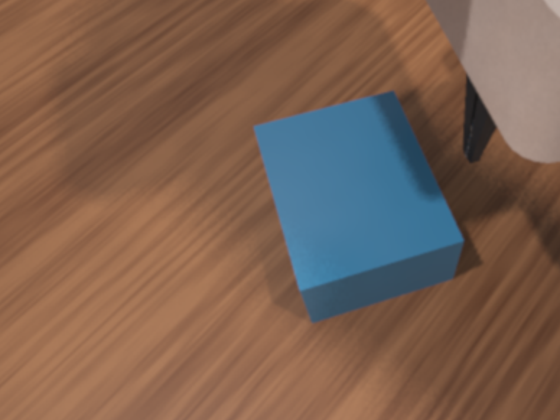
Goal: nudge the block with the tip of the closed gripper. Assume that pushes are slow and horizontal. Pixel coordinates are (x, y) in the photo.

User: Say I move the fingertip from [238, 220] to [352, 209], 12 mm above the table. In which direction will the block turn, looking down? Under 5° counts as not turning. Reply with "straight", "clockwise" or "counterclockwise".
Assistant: straight
